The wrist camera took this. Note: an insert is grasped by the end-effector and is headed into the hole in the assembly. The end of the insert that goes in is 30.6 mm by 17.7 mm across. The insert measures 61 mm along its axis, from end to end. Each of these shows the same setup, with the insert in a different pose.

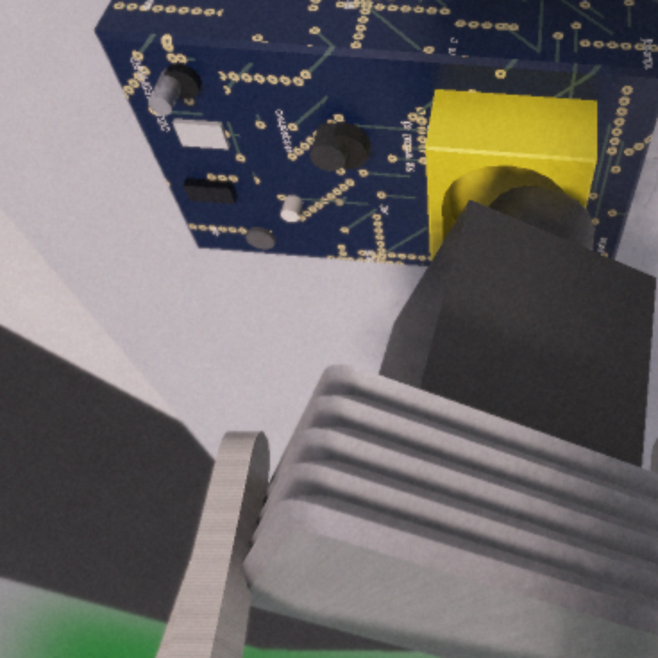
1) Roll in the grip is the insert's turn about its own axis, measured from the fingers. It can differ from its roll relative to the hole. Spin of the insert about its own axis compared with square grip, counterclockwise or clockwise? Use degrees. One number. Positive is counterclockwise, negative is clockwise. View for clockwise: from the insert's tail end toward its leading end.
-20
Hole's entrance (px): (503, 237)

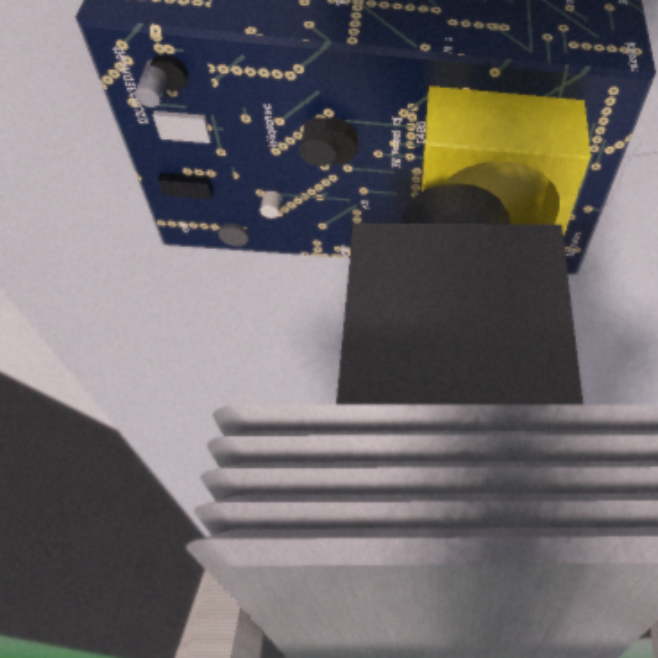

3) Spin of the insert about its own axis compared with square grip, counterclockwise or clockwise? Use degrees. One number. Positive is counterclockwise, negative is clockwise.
-1
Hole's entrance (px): (492, 231)

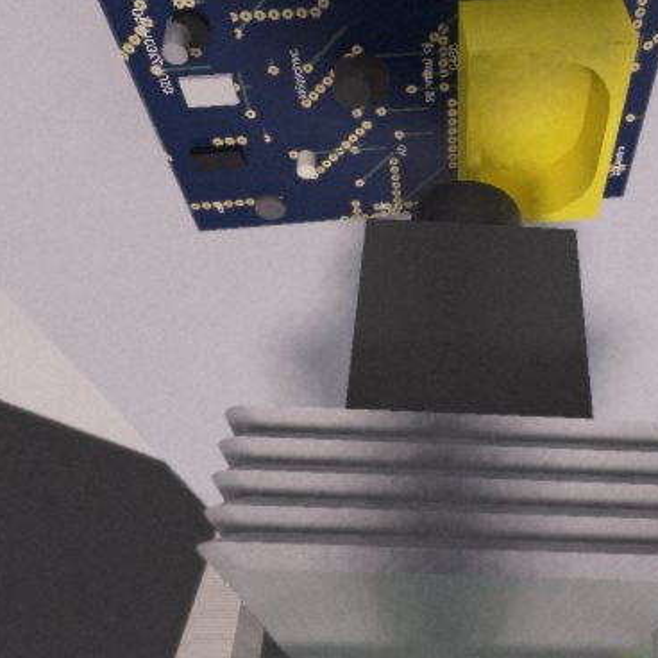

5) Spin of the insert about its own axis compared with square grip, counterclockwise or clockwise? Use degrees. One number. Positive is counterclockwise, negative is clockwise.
-3
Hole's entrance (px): (542, 147)

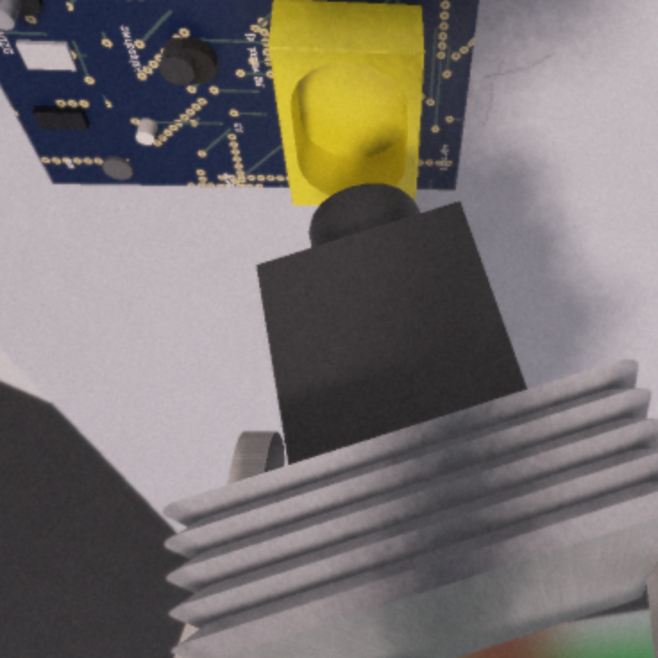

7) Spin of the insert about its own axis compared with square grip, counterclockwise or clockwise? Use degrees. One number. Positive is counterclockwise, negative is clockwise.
+9
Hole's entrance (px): (351, 138)

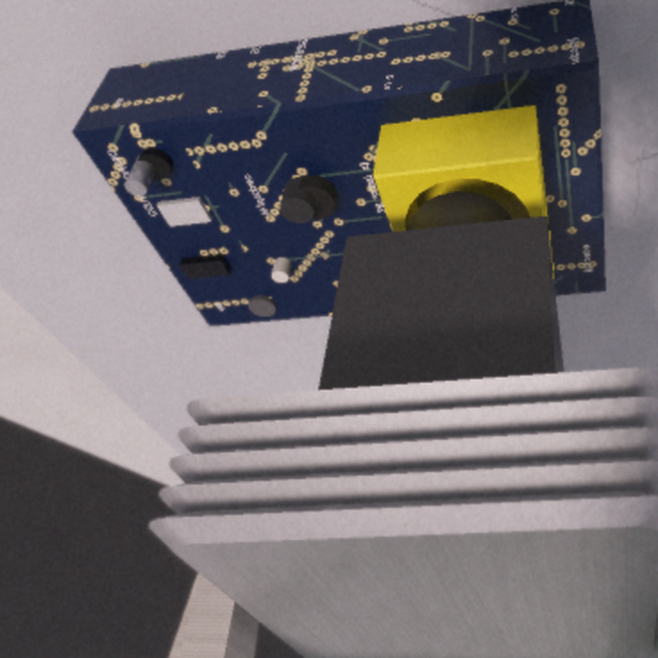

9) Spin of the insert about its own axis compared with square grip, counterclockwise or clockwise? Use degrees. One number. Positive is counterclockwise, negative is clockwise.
+10
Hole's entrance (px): (474, 255)

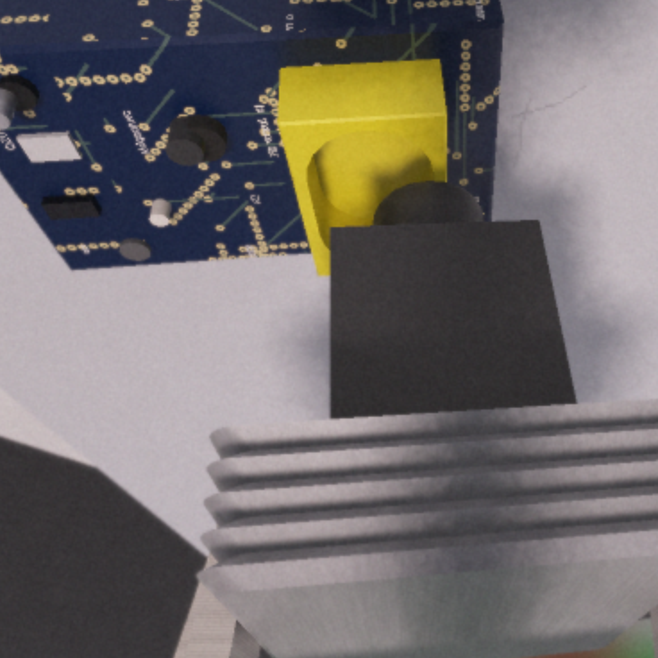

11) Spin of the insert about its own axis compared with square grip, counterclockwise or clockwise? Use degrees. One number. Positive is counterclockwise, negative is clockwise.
-3
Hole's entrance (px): (374, 205)

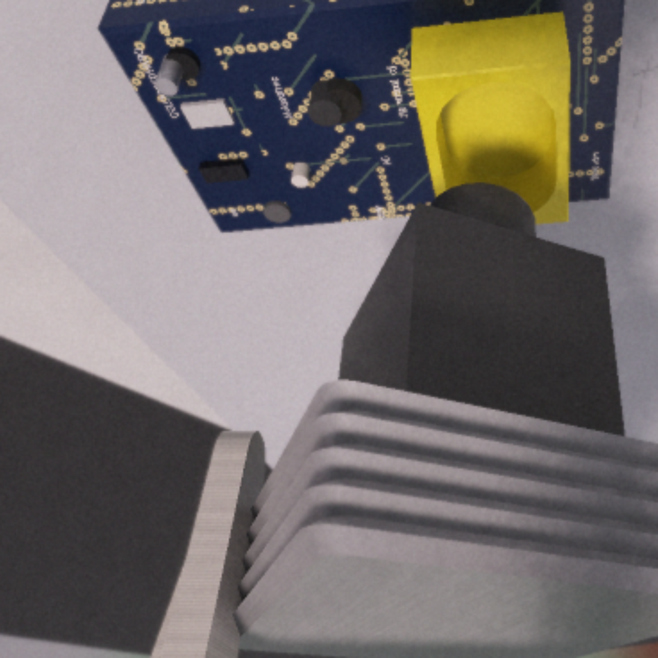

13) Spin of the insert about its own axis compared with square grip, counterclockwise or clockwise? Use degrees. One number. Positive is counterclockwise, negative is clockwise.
-23
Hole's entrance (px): (498, 159)

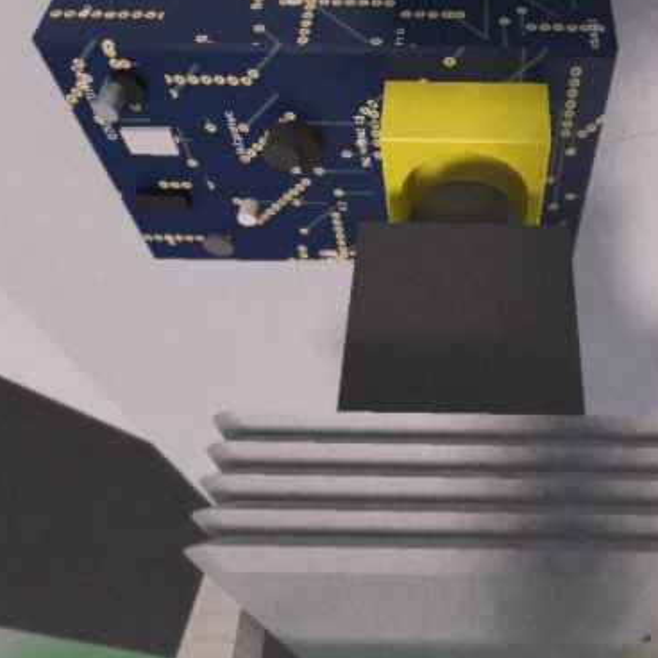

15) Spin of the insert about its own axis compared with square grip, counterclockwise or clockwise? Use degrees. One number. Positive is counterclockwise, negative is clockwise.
0
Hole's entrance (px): (464, 225)
